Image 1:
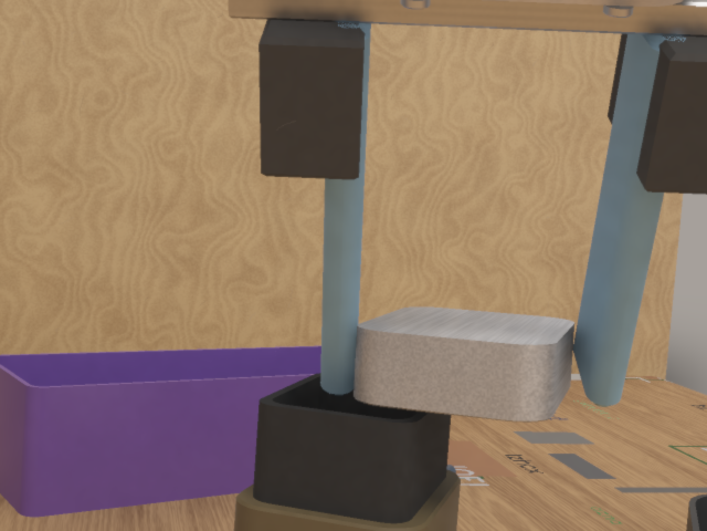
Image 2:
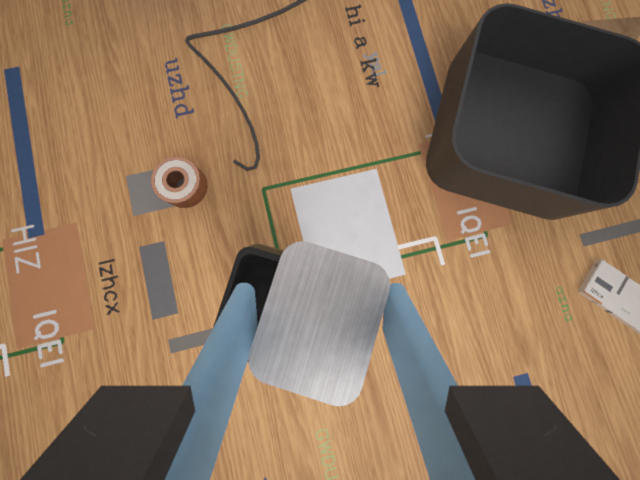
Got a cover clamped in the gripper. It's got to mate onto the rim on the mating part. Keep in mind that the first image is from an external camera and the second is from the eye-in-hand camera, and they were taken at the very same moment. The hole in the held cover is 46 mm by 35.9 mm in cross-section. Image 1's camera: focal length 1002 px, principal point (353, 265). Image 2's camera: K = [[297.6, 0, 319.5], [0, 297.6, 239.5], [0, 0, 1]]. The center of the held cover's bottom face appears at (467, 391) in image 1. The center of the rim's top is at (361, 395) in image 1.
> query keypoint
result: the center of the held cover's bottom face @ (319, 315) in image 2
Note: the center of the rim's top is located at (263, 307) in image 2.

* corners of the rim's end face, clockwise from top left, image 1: (251, 402), (320, 371), (457, 388), (413, 425)
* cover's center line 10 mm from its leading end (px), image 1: (470, 345)
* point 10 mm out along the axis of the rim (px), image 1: (365, 349)
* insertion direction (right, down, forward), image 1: [-0.07, 0.99, 0.07]
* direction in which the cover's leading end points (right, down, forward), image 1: [-0.05, 1.00, 0.07]
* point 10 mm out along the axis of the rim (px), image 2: (259, 310)
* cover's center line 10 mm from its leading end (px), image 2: (320, 319)
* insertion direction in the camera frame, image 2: [-0.03, 0.11, 0.99]
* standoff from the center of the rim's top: 3.0 mm
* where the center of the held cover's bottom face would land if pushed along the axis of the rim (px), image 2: (319, 314)
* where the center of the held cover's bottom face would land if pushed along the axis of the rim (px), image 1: (466, 405)

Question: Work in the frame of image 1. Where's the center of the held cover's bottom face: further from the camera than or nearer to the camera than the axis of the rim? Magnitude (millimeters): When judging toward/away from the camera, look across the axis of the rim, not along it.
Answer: 1.4 mm nearer

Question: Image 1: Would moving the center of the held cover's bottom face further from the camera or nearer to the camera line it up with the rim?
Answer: further

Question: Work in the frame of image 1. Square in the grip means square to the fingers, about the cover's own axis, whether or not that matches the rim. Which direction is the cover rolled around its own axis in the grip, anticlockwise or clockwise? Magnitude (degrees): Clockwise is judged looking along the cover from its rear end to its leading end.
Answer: 17.4° clockwise

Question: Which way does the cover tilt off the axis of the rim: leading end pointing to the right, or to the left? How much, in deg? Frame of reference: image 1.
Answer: 1.2° right

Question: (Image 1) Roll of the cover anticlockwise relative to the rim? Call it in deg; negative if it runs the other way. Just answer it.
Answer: -1.0

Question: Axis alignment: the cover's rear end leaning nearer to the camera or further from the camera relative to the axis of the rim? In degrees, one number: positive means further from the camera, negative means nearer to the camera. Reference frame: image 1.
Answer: -0.2

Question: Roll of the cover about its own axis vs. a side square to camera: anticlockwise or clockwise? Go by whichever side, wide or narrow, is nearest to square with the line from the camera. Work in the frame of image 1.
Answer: clockwise

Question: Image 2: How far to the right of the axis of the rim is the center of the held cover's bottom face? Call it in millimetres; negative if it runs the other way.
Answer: 22.8
